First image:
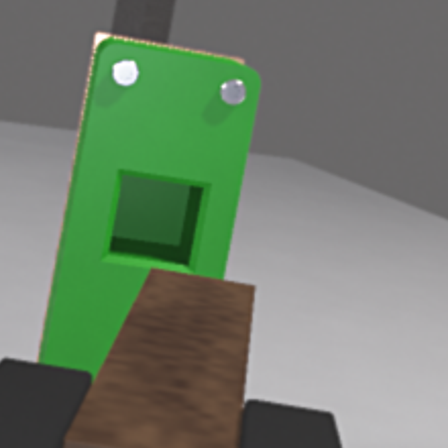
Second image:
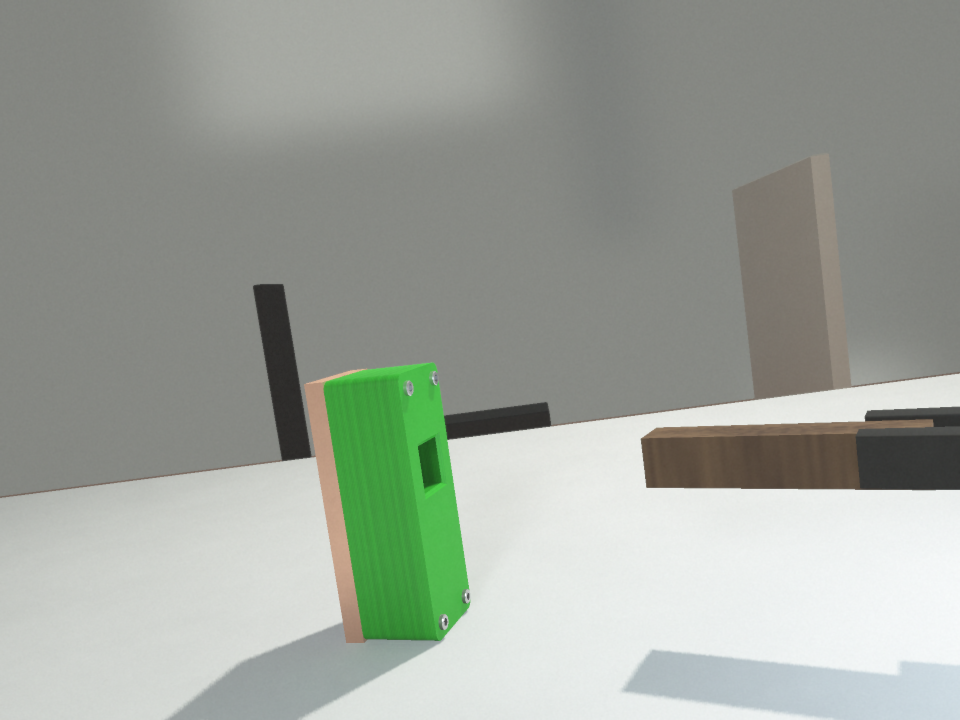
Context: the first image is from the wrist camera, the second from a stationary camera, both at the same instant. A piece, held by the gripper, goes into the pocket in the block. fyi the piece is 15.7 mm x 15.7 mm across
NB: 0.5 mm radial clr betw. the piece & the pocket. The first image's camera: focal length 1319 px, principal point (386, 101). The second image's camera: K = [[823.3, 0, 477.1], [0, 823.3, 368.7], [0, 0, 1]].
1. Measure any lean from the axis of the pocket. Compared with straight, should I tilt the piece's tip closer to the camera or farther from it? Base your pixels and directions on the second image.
Closer to the camera.

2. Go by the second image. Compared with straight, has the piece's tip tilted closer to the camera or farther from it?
Farther from the camera.

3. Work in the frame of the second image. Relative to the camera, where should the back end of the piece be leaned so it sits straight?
Away from the camera

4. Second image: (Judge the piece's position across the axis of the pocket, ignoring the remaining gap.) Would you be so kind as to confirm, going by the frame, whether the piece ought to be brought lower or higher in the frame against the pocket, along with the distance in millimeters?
Higher, 1.7 mm

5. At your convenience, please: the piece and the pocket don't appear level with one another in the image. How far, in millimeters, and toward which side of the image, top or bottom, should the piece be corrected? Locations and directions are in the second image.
Toward the top, 1.7 mm

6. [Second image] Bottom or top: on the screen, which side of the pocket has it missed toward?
bottom

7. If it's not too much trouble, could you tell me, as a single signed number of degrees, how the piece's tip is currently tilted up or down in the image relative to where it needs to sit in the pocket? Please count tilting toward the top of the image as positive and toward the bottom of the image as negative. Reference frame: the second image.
+3°

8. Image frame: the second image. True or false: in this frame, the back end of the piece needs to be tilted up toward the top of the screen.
True
